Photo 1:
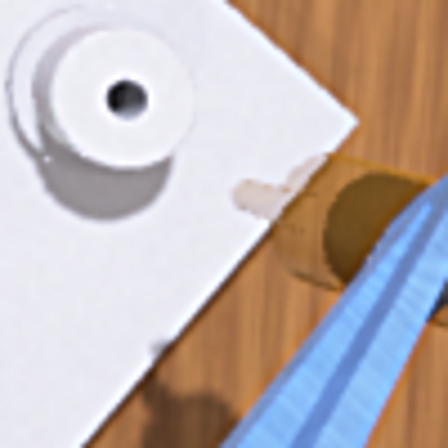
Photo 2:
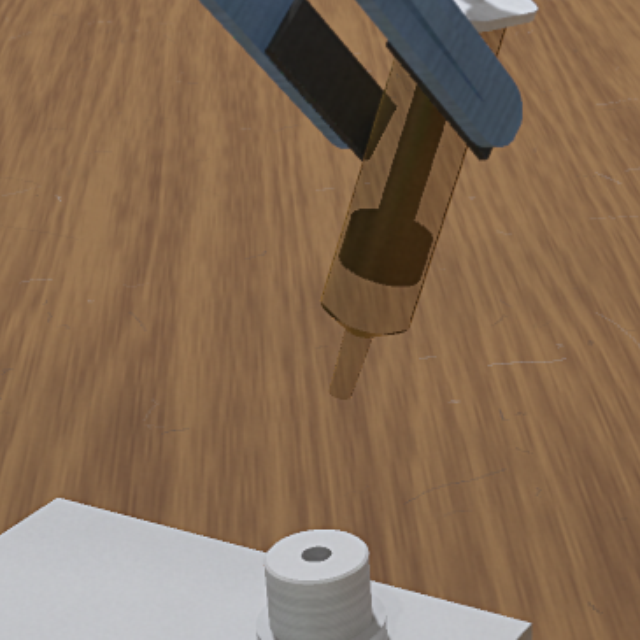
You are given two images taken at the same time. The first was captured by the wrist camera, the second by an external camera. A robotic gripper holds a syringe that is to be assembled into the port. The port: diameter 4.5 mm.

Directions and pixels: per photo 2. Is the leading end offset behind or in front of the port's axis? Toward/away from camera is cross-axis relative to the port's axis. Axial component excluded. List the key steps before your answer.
Photo 2: leading end at (339, 393), port at (316, 554)
Photo 1: leading end at (244, 194), port at (127, 99)
Let g be the gap along the axis, d the offset away from photo 2's camera, and s the offset to the right in photo 2
s ≈ 4.9 mm
In photo 2 it looks 21.5 mm out along the axis: 0.86 g + 0.51 d - 0.01 s = 21.5
In photo 1 it looks 5.4 mm across the axis (down is positive): -0.98 d - 0.22 s = 5.4
Solving: g = 29.0 mm, d = -6.6 mm
=> in front
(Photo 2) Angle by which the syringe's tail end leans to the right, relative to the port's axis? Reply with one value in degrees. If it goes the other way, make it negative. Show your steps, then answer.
Leading end at (339, 393)
30 mm back along its center line: (400, 199)
If it were straight, that would be at (326, 190)
The difference has a component of 73.4 px to the right
At about 7.56 px/mm, that's 73.4 / 7.56 = 9.7 mm
Its tail end leans asin(9.7 / 30) = 19° that way, so its leading end points to the left
=> 19
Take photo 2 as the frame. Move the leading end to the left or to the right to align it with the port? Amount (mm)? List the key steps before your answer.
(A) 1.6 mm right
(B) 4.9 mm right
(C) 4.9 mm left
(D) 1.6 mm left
Leading end at (339, 393), port at (316, 554)
Gap along the axis ≈ 28.8 mm
Pushed straight in, it lands at (351, 574)
Its miss has a component of 33.9 px to the right
Scale that way ≈ 6.96 px/mm
Offset = 33.9 / 6.96 = 4.9 mm
=> C
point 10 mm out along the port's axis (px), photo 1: (150, 107)
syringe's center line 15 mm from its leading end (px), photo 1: (340, 223)
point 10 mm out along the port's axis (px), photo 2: (312, 494)
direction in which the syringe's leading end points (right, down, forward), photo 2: [-0.32, 0.89, 0.32]
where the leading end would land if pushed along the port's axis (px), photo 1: (168, 163)
